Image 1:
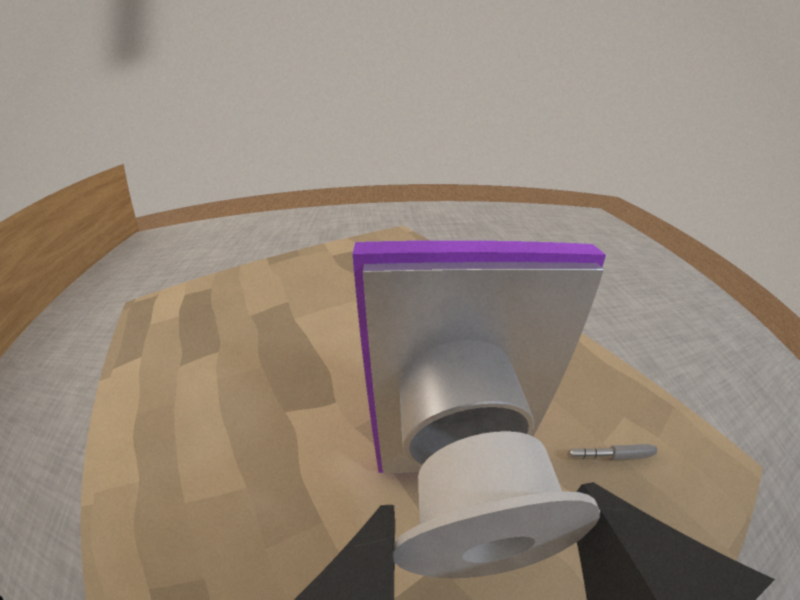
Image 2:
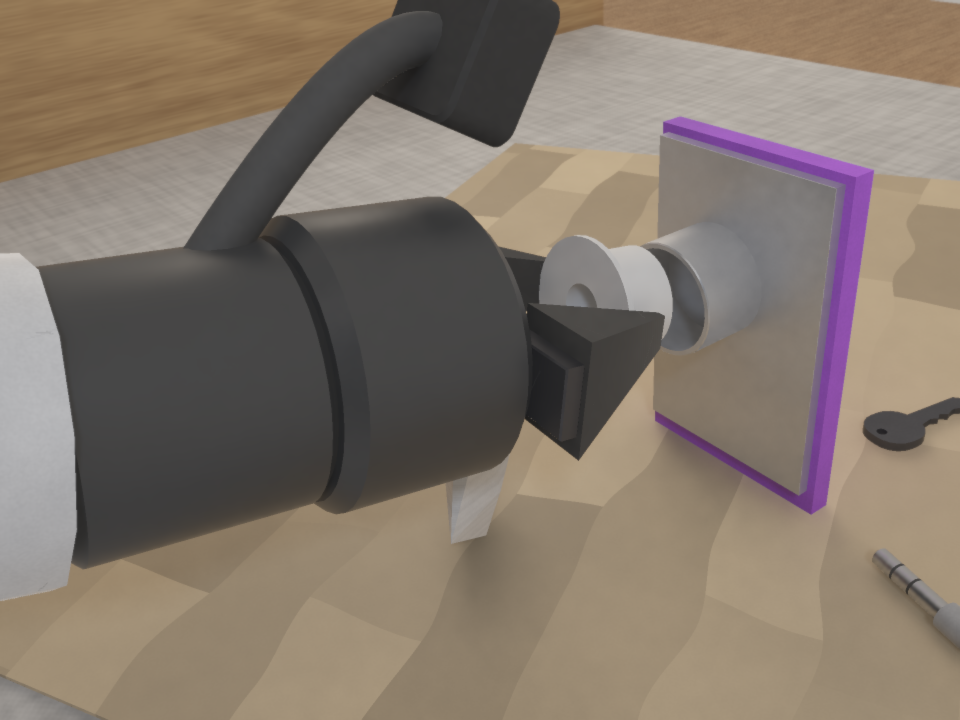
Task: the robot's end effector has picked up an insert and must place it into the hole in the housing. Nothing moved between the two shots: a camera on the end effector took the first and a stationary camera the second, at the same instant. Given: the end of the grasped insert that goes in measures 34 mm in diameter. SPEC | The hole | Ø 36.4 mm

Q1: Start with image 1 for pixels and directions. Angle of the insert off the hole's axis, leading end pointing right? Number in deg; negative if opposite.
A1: 1
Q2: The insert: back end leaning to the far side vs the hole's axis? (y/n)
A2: no
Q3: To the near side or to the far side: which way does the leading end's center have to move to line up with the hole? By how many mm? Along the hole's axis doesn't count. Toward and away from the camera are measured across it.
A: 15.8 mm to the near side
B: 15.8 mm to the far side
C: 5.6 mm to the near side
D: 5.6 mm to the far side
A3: D
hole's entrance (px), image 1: x=470, y=443
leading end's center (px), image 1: x=483, y=473
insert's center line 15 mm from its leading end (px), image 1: x=493, y=522
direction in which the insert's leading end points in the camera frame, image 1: [0.00, -0.40, 0.92]
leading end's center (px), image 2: x=636, y=297
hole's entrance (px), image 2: x=664, y=300
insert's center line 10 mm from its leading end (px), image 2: x=612, y=302
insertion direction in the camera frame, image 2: [0.81, -0.34, 0.47]
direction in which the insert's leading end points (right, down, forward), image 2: [0.84, -0.19, 0.50]
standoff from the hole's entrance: 13.2 mm
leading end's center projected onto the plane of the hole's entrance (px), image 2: x=665, y=284
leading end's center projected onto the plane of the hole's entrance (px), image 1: x=474, y=432
